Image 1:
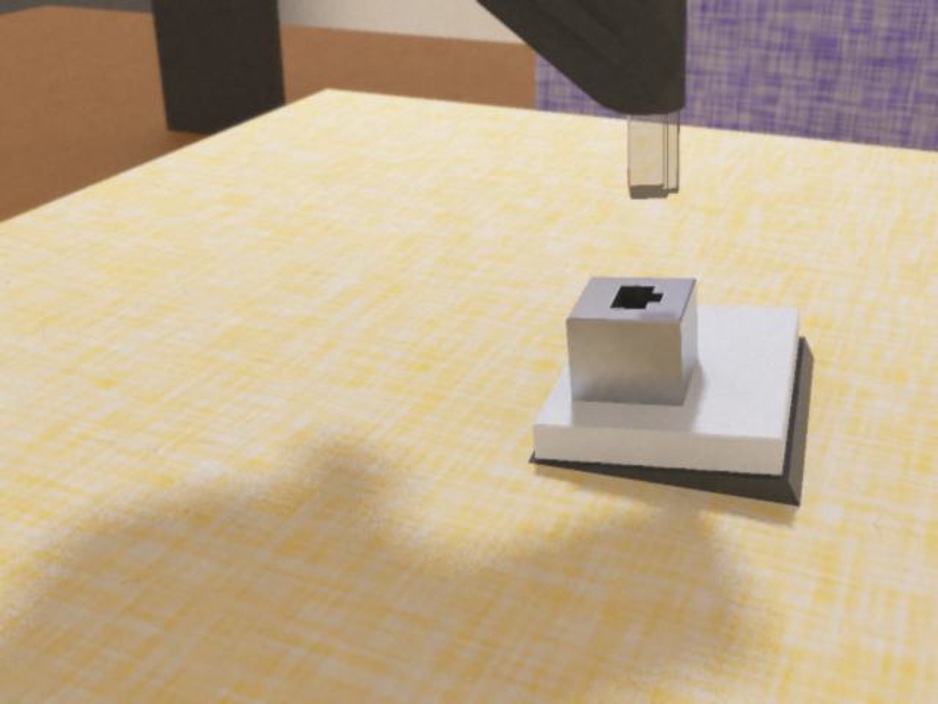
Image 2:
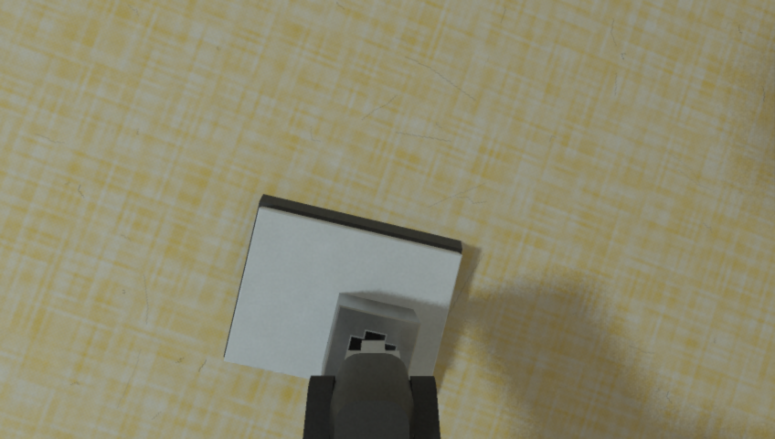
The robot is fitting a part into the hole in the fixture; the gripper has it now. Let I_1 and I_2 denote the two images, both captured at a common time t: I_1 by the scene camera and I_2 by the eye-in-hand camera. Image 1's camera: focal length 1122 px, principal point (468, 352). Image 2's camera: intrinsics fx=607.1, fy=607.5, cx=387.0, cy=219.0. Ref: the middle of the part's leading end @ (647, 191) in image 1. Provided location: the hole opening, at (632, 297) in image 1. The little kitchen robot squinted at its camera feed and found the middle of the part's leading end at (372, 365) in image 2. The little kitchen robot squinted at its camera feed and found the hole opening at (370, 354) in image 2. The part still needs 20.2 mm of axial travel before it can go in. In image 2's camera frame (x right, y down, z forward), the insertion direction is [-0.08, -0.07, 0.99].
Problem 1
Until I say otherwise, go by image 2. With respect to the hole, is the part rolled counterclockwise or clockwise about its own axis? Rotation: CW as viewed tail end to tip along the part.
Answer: Counterclockwise
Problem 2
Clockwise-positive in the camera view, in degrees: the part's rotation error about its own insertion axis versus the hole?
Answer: -13°
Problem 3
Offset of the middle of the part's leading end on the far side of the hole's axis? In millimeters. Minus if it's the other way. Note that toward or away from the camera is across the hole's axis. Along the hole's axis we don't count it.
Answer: -3.5
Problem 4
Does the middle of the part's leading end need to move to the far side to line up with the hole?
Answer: Yes
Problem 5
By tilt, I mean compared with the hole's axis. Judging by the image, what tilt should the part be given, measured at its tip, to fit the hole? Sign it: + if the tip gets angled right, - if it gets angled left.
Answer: -3°
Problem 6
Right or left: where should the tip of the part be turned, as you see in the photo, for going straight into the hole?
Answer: left
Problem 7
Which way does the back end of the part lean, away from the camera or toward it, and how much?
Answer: Toward the camera, 3 degrees.
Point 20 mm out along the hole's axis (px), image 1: (628, 195)
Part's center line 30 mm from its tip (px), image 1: (647, 20)
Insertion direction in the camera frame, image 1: [0.10, 0.91, 0.41]
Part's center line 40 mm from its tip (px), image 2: (371, 432)
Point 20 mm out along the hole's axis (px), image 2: (375, 379)
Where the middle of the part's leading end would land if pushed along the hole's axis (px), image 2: (368, 340)
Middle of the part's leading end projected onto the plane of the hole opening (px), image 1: (651, 295)
